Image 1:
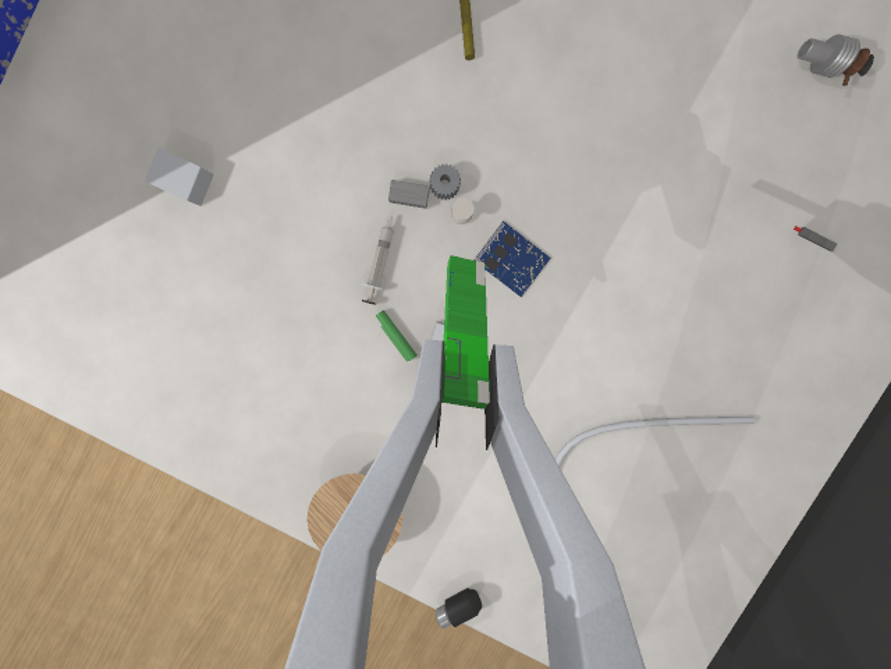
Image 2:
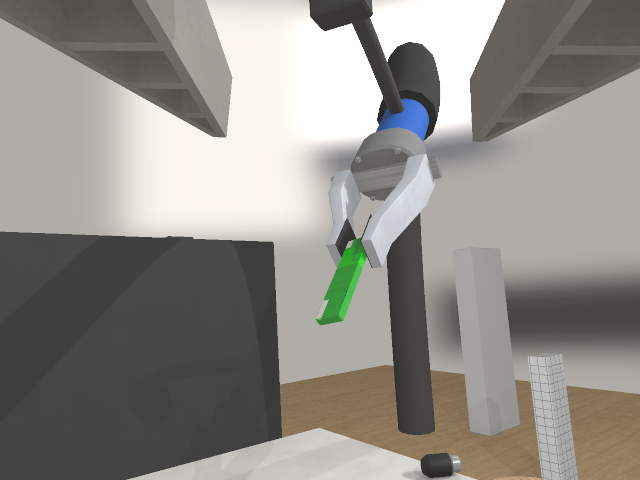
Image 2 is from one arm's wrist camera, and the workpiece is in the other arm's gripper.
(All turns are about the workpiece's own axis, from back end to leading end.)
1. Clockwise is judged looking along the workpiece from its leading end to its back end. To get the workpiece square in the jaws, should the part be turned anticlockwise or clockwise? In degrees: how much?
clockwise, 11 deg

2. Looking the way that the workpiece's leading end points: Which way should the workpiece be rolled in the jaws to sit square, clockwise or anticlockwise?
anticlockwise

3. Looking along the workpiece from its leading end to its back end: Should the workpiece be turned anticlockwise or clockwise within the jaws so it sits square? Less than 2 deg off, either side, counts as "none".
clockwise

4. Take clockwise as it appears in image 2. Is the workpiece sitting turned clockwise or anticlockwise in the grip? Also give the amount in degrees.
anticlockwise, 11 deg
